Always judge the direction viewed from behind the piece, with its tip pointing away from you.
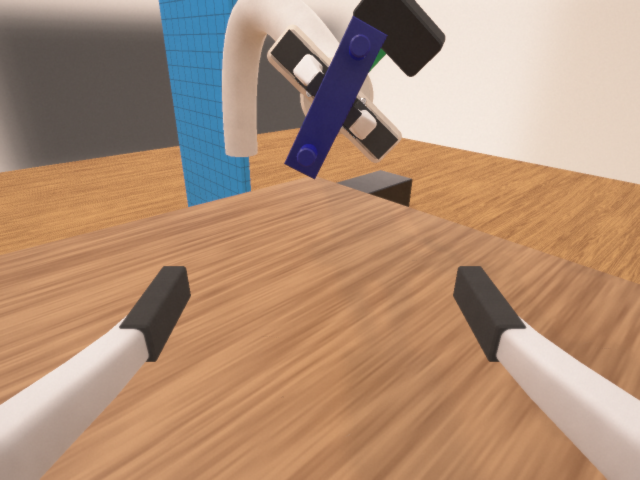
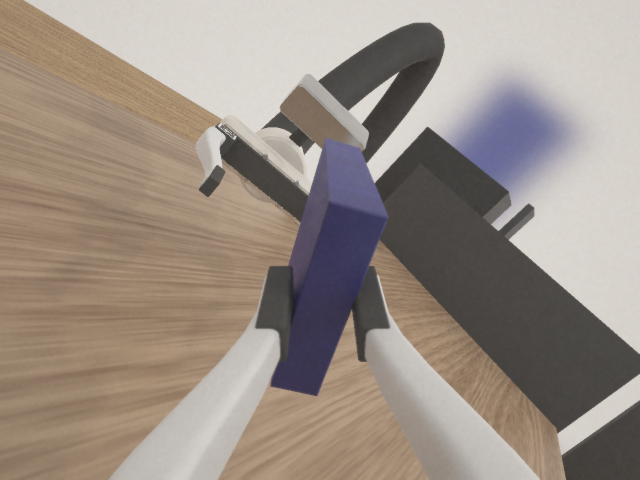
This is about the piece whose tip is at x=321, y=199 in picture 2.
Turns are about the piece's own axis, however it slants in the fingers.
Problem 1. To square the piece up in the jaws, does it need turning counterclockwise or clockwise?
Counterclockwise
